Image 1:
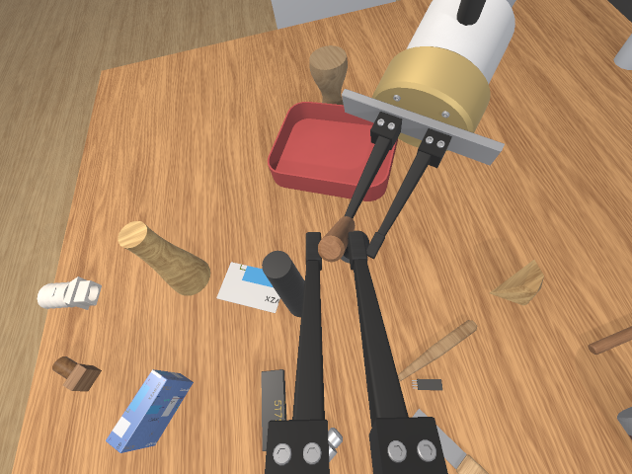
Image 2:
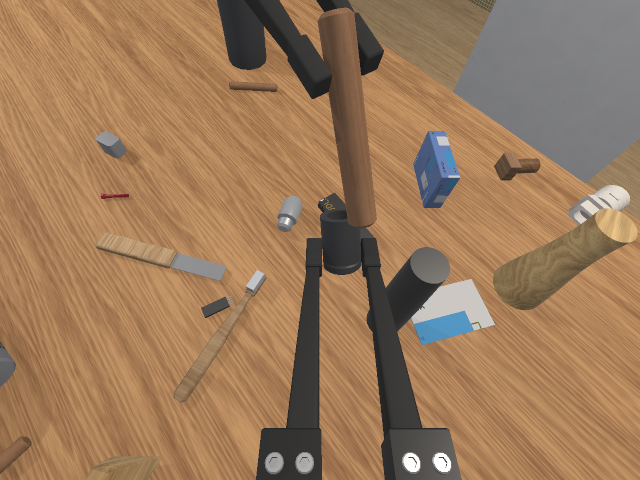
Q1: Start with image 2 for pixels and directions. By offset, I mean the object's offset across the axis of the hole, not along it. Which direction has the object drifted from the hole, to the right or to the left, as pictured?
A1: It has drifted to the right.
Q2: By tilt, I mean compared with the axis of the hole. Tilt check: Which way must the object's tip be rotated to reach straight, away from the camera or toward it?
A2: The tip must be rotated 2.9° toward the camera.
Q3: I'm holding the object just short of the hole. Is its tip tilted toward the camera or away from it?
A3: Away from the camera.
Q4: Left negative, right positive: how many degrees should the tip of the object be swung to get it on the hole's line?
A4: -6.0°
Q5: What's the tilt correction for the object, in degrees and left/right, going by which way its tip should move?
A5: 6.0° left
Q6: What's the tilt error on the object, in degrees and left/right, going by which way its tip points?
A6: 6.0° right
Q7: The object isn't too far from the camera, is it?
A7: No, it isn't.
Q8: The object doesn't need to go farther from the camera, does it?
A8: Yes, it does.
